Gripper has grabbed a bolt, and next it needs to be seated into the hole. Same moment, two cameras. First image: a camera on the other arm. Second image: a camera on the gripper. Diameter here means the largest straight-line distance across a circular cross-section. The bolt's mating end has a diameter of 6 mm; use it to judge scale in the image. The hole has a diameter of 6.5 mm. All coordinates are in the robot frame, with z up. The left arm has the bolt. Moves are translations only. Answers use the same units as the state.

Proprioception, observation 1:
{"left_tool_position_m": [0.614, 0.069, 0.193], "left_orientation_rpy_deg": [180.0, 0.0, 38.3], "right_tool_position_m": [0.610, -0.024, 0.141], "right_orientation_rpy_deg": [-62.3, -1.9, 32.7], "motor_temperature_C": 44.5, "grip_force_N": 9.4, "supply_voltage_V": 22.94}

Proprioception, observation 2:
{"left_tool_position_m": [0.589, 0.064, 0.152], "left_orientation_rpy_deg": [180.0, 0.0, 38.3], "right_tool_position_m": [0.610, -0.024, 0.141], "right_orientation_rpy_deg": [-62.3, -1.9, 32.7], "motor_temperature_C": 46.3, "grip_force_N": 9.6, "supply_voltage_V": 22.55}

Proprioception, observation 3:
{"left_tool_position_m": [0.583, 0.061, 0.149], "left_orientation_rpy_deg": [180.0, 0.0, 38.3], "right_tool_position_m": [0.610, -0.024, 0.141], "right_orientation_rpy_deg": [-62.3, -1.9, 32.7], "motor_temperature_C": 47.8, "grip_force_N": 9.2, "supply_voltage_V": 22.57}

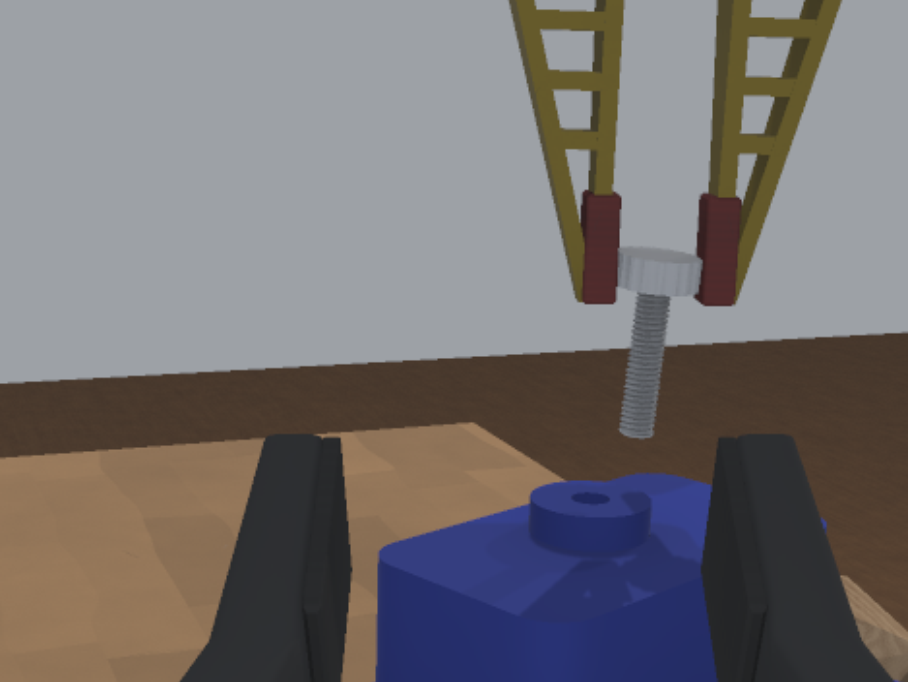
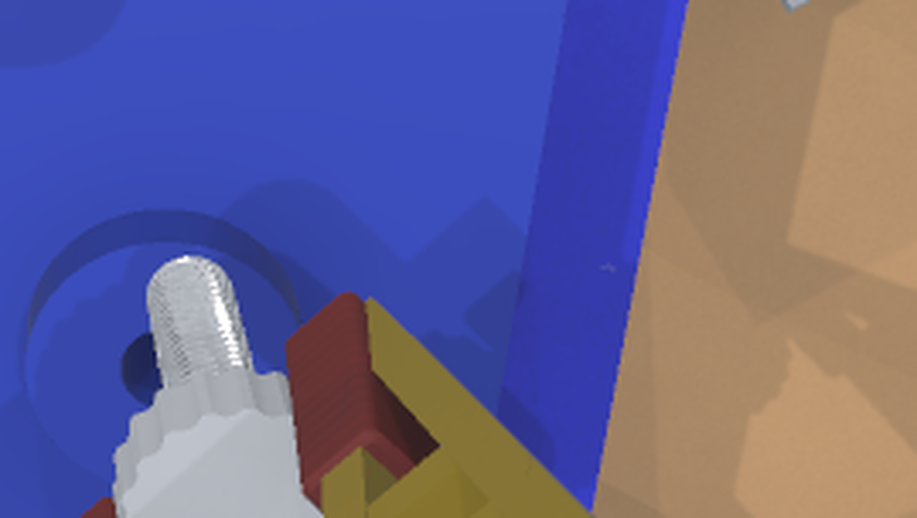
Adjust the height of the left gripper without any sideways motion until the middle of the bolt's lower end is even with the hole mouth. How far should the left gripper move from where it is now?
[0.000, 0.000, -0.009]

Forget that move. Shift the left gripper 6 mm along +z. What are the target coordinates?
[0.583, 0.061, 0.155]

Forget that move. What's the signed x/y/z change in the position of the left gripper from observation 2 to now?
[-0.006, -0.003, -0.003]
